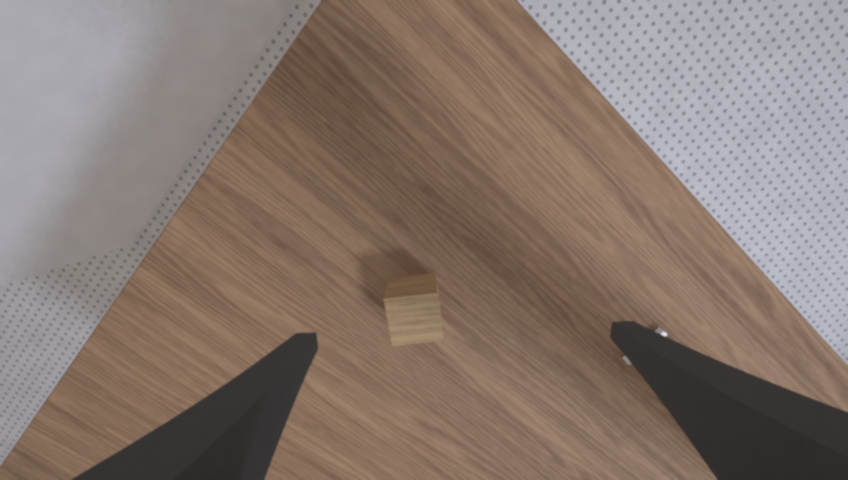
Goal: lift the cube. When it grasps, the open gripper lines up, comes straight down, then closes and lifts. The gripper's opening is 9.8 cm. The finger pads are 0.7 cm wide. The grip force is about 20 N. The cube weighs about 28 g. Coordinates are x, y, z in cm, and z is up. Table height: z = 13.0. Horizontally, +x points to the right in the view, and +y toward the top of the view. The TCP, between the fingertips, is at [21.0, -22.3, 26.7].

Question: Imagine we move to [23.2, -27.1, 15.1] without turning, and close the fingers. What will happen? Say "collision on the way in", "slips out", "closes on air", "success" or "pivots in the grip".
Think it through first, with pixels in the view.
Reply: Open fingertips: [405, 306] and [541, 301]
Their height above the table: 2.1 cm
Way in: a finger hits the cube at [397, 321].
Answer: collision on the way in
